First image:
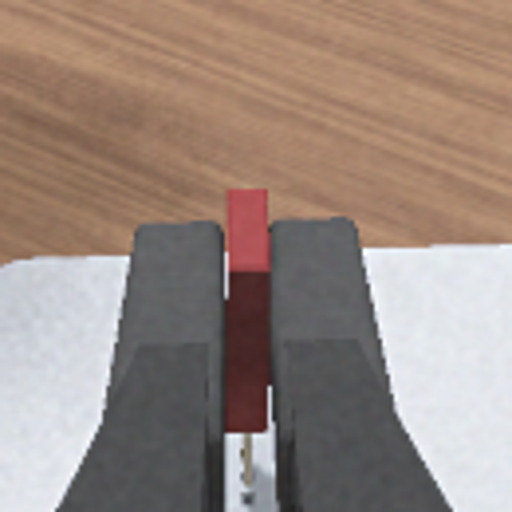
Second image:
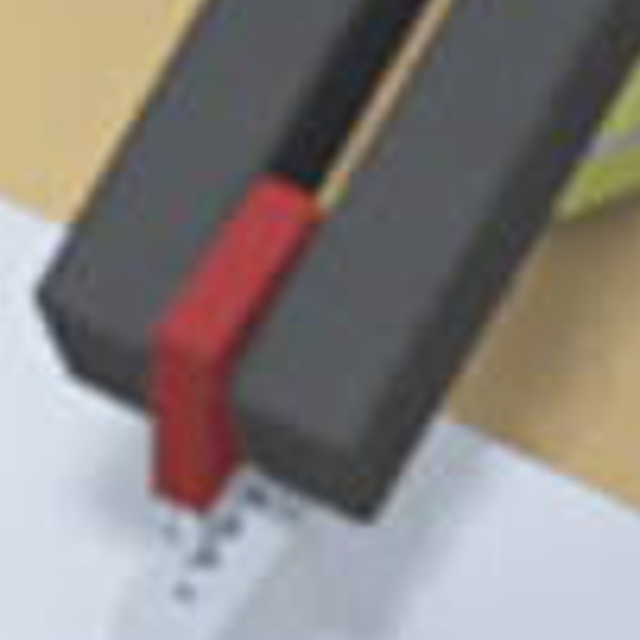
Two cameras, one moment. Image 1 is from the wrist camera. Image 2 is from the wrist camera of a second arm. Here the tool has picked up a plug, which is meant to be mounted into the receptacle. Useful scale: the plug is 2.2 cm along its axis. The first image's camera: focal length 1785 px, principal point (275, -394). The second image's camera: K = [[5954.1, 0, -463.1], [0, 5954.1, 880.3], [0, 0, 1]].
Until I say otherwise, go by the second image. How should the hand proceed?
Tilt the plug's back end 3° right and 4° away from the camera, pivoting on its leading end. Then slide it straight in.
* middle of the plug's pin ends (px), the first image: (247, 450)
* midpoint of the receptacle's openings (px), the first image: (247, 487)
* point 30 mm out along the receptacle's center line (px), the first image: (241, 204)
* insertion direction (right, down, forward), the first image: [0.01, 0.94, 0.34]
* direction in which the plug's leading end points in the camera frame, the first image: [0.00, 0.96, 0.27]
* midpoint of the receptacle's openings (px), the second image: (221, 542)
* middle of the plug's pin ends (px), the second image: (225, 500)
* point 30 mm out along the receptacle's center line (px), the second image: (268, 200)
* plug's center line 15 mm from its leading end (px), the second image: (233, 345)
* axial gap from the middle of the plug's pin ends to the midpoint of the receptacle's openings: 4 mm
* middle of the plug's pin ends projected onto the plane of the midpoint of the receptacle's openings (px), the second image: (219, 543)
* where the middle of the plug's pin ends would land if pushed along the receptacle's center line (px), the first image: (248, 486)
